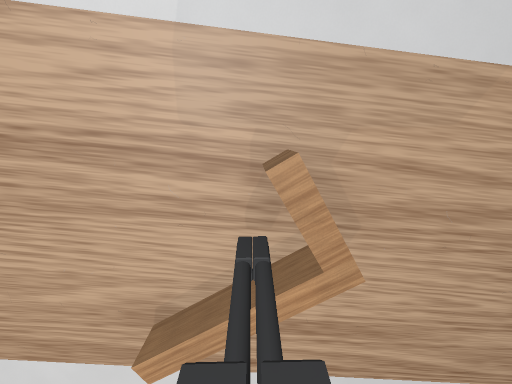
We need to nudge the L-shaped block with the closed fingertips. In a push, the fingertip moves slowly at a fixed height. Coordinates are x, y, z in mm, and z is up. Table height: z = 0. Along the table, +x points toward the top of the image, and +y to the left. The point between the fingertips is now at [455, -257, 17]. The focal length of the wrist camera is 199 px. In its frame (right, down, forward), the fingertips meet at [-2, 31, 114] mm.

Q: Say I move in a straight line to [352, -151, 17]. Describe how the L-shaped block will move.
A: It slides along with almost no turn.

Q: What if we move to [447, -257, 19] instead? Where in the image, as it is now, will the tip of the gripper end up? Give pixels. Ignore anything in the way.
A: [252, 260]
